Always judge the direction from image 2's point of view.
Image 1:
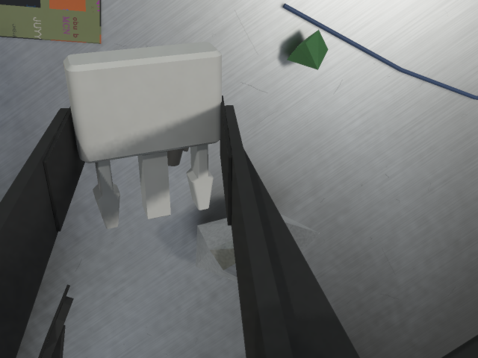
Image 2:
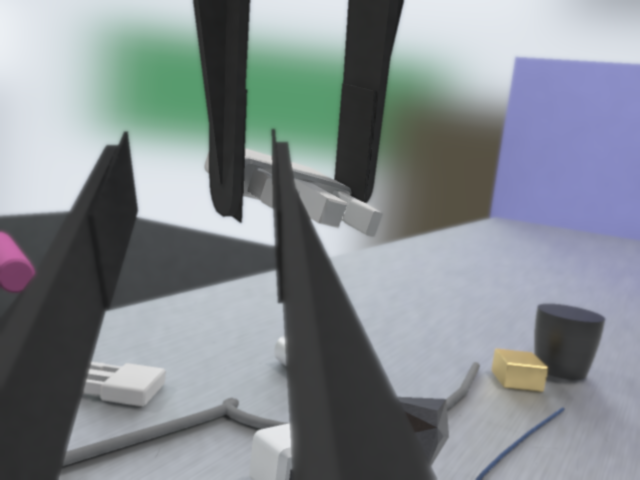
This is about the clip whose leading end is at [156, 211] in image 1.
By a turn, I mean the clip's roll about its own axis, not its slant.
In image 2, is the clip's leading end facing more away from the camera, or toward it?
toward

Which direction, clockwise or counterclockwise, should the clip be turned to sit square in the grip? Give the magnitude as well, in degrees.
counterclockwise, 16.7°

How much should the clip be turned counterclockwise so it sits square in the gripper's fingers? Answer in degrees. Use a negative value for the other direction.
16.7
